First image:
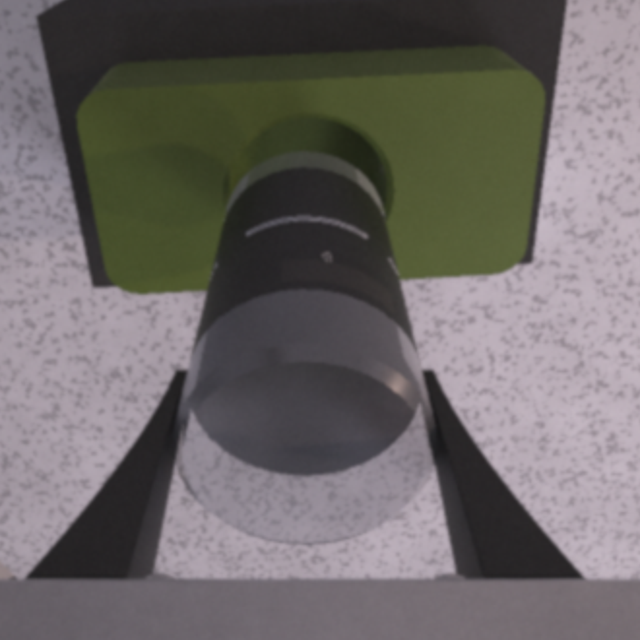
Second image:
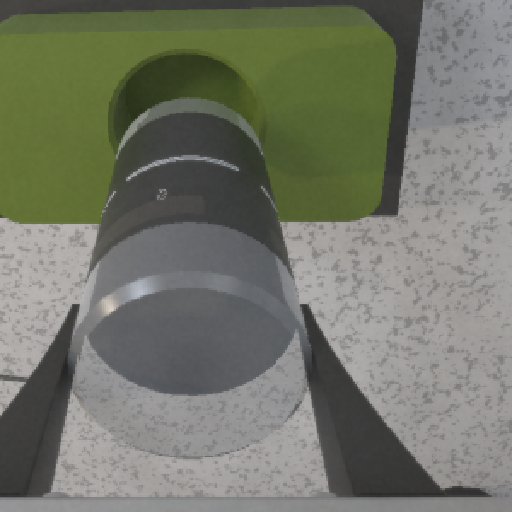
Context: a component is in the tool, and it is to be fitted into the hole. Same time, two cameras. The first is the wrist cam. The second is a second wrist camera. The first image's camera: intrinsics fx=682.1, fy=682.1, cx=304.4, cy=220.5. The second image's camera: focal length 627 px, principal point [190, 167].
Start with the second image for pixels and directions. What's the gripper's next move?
Swing the component's tail end 2.8 degrees to the left, pivoting on its leading end. Shift the component 2.7 mm to the left and 2.2 mm nearer to the camera. Then guide it straight in.
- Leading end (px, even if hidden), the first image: [304, 223]
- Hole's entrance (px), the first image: [308, 195]
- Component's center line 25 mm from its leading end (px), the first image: [304, 266]
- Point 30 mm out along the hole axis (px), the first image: [314, 239]
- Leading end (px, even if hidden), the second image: [190, 164]
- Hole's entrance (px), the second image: [186, 127]
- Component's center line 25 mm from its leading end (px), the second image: [190, 203]
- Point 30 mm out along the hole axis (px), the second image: [181, 164]
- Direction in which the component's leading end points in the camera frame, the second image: [0.00, -0.44, 0.90]
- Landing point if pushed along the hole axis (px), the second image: [193, 134]
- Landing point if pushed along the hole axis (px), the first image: [301, 188]
